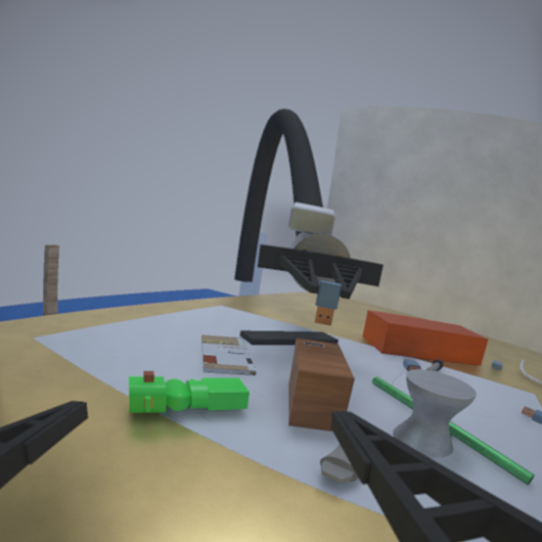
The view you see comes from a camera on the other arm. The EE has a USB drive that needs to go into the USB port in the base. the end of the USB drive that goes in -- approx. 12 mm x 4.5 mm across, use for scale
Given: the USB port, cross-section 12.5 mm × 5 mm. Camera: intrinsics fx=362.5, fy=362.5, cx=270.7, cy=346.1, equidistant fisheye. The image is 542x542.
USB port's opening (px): [314, 344]
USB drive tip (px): [322, 323]
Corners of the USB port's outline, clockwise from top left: [305, 341], [322, 344], [323, 346], [305, 343]
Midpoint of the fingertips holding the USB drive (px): [330, 292]
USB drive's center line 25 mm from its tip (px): [329, 288]
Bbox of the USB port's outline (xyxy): [305, 341, 323, 346]
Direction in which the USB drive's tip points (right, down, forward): [-0.16, 0.93, 0.32]
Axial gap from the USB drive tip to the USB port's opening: 14.8 mm
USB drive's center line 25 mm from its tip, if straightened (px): [329, 288]
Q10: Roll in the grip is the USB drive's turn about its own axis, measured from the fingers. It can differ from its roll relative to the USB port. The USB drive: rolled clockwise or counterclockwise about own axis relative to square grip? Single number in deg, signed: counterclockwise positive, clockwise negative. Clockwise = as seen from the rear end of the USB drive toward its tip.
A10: -6
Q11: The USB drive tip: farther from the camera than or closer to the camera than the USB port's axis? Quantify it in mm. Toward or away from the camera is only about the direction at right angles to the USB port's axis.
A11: Can't tell exactly from this view: probably between 2.0 mm closer and 9.0 mm farther. A closer look or another angle would help.
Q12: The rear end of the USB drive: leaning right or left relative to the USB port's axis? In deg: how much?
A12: Right, 1 deg
